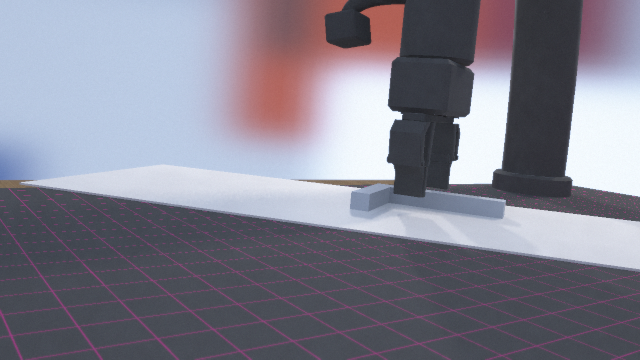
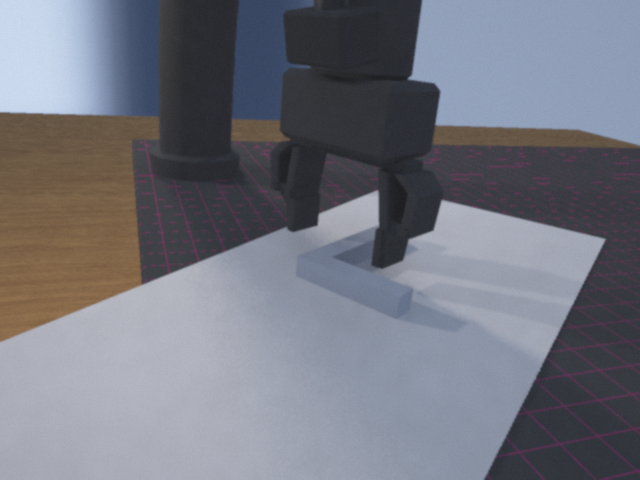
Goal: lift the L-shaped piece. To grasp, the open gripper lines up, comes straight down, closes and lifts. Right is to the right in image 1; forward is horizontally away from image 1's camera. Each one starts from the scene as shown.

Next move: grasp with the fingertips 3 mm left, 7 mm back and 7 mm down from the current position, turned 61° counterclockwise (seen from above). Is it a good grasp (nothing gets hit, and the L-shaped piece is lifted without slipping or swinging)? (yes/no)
no

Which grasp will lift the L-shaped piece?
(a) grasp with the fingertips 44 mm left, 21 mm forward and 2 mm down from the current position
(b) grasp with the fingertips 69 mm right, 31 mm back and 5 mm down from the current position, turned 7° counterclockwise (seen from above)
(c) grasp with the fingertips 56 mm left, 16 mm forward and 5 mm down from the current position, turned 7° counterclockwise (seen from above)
(b)

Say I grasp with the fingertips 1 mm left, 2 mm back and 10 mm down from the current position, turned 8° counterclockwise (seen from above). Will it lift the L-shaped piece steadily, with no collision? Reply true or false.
true

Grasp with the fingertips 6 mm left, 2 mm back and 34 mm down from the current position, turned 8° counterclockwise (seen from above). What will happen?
A finger hits the table on the way in.

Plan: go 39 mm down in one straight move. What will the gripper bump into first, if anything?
The table

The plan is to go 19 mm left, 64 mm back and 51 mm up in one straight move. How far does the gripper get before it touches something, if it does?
All the way

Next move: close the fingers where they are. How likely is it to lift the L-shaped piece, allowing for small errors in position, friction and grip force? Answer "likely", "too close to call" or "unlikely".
too close to call

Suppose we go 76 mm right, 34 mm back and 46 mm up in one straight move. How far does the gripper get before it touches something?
All the way
